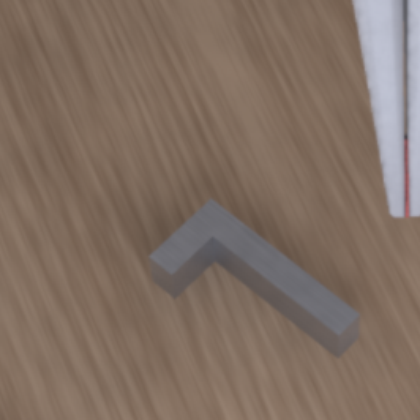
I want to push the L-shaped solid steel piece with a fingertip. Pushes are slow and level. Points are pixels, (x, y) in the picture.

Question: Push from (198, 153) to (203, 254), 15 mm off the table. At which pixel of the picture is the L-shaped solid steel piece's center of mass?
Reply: (252, 273)

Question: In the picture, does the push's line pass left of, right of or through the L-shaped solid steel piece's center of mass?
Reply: Left of it

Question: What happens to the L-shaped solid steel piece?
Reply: It slides, and turns counterclockwise by about 15° (seen from above).
